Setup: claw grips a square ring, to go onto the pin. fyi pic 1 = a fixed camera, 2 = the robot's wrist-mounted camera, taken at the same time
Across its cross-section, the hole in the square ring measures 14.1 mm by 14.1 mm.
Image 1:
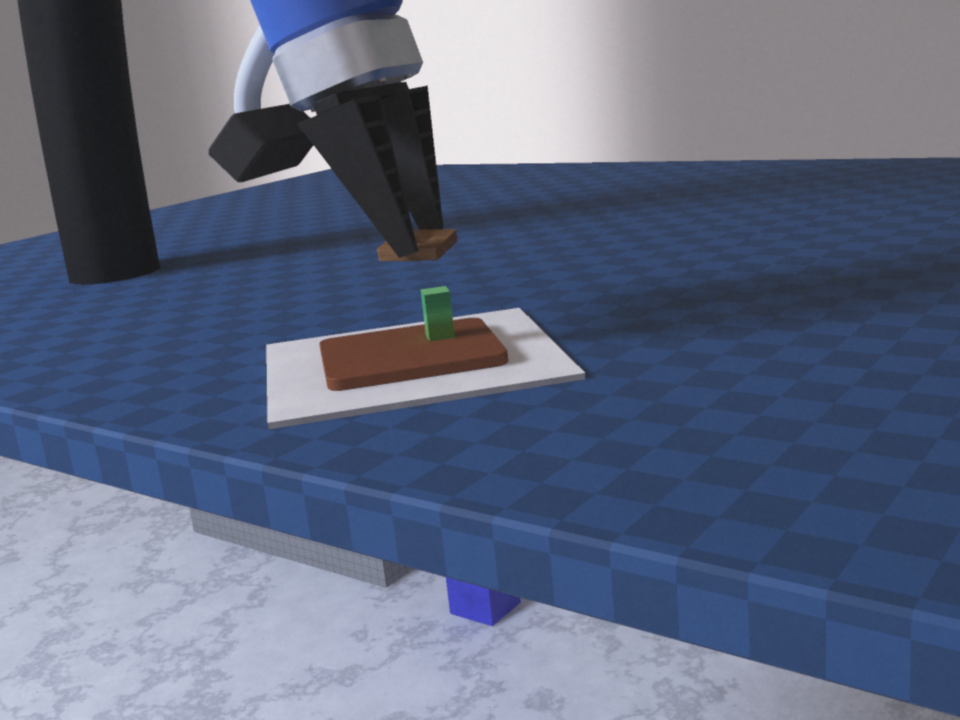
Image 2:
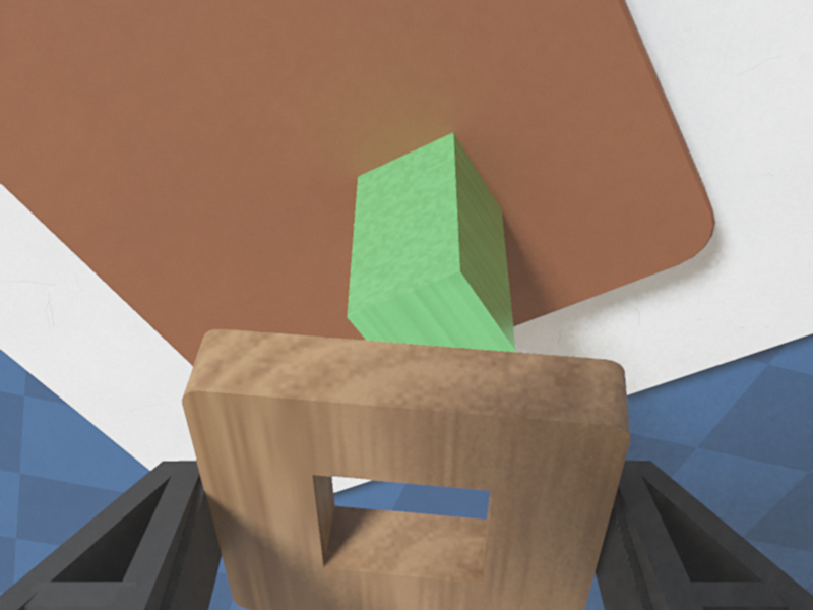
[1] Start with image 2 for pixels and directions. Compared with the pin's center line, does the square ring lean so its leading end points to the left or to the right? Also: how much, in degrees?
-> right, 6°
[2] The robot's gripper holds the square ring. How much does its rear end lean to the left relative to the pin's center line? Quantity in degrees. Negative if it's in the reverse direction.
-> 6
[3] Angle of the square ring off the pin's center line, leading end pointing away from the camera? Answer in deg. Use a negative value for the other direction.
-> -1
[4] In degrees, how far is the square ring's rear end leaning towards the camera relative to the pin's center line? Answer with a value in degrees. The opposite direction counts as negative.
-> -1
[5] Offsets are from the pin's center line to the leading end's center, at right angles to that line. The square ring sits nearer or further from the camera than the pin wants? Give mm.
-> Nearer, 5.5 mm.
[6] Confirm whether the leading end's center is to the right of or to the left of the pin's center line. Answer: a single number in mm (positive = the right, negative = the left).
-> -2.2
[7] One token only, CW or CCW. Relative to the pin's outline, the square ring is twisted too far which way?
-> CW
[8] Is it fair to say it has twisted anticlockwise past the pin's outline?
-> No
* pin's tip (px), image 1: (435, 290)
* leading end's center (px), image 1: (418, 250)
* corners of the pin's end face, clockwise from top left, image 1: (420, 289), (445, 286), (449, 291), (424, 295)
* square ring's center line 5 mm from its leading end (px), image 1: (417, 241)
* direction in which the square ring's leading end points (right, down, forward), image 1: [0.11, 0.92, 0.39]
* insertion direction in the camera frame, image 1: [0.10, 0.95, 0.29]
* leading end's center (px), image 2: (410, 467)
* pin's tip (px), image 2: (432, 334)
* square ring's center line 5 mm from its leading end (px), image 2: (404, 516)
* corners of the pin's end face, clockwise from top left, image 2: (347, 317), (459, 271), (515, 351), (409, 390)
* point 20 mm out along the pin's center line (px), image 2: (435, 489)
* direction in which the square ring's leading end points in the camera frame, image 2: [0.11, -0.70, 0.71]
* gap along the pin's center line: 21.6 mm
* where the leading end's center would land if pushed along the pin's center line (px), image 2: (411, 297)
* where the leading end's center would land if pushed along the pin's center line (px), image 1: (423, 291)
